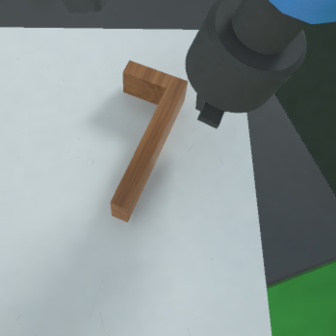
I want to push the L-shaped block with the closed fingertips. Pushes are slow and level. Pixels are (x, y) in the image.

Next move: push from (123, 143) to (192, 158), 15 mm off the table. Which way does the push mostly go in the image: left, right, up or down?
right

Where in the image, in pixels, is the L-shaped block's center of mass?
(149, 130)

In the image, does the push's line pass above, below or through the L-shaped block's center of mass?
Below it

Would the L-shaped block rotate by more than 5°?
Yes
